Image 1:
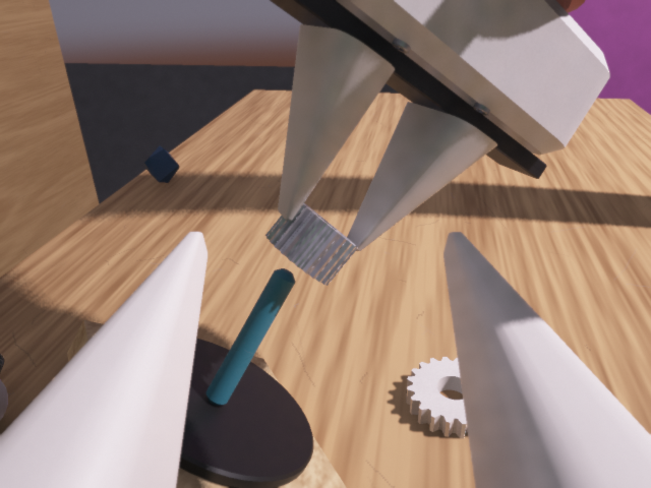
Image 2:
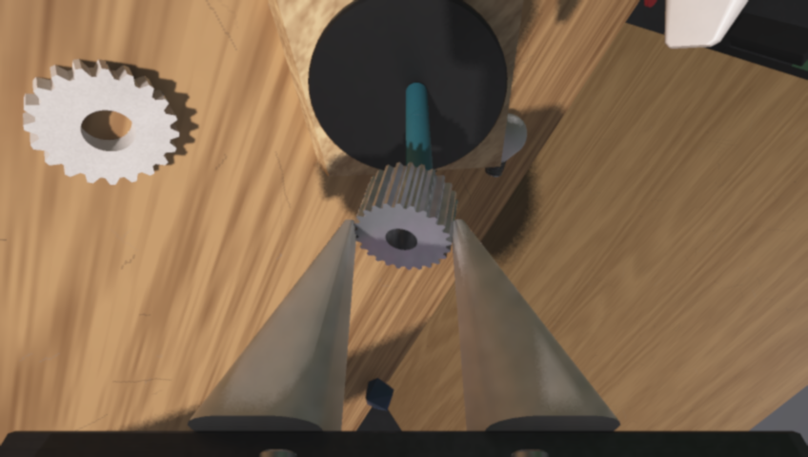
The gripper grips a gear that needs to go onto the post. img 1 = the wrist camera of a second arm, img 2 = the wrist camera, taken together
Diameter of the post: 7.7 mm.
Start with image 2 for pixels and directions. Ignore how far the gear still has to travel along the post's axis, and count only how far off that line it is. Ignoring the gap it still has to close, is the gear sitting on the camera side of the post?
No

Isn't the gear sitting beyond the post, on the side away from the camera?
Yes

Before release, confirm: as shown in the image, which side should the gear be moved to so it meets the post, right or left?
Right

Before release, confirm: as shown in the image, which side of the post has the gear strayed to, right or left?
Left

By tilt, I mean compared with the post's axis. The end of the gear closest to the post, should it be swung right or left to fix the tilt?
It should be swung left.

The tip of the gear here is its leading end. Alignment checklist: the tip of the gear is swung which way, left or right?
right

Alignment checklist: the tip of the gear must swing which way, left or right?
left
